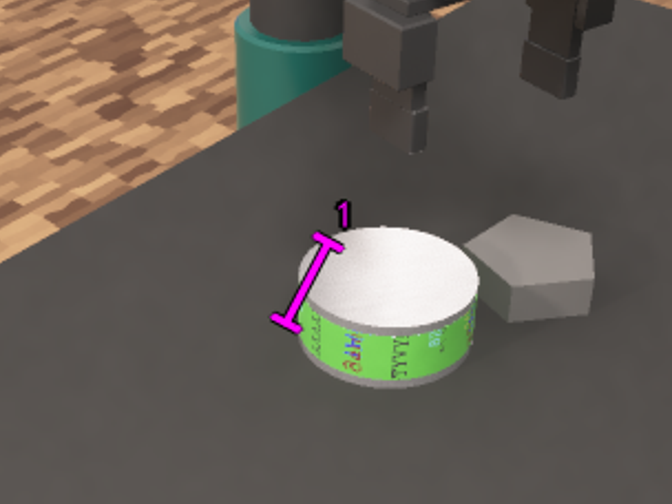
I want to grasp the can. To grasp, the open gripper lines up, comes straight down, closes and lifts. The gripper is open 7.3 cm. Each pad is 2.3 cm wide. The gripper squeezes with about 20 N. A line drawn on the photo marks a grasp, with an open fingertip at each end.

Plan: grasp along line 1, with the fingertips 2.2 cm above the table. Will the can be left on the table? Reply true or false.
true
